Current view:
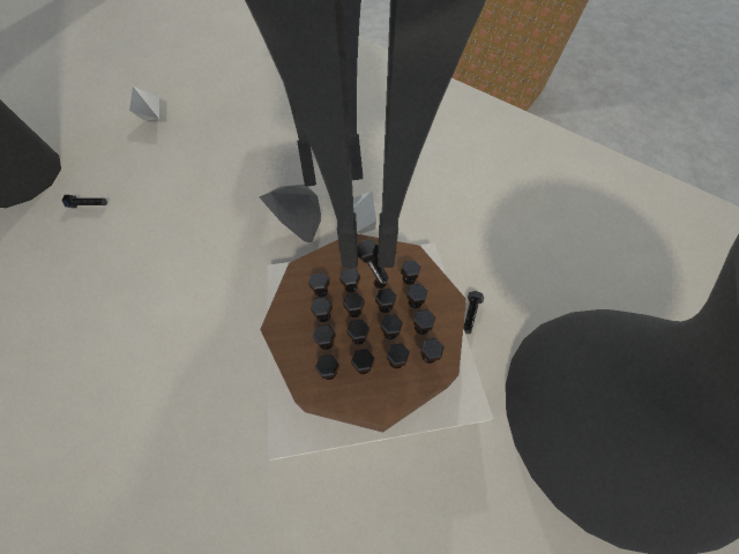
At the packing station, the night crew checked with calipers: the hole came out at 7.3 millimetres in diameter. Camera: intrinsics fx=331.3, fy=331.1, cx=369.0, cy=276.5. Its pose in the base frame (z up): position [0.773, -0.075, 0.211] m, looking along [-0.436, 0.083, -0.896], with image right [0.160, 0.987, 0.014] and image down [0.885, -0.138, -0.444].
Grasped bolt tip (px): [383, 279]
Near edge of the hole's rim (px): [379, 288]
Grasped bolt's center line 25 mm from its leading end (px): [368, 252]
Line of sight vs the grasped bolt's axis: 35.0 deg
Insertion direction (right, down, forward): [0.00, 0.52, 0.86]
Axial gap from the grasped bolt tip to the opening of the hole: 9.4 mm
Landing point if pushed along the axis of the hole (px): [382, 287]
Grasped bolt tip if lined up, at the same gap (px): [380, 273]
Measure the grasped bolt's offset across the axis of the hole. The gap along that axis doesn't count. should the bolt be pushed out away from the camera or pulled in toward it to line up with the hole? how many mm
pushed out away from the camera, 3.1 mm
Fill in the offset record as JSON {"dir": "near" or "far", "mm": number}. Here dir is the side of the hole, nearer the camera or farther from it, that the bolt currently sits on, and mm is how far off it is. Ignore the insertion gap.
{"dir": "near", "mm": 3.1}
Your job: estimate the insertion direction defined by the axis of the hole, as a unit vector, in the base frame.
[0.08, 0.00, -1.00]
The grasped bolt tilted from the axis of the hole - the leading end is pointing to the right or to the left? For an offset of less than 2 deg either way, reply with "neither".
Right
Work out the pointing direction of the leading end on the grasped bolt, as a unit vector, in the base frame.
[0.15, 0.31, -0.94]
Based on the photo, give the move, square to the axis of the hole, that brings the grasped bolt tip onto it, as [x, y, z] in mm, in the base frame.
[-3.4, -0.8, -0.3]
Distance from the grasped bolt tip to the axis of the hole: 3.5 mm
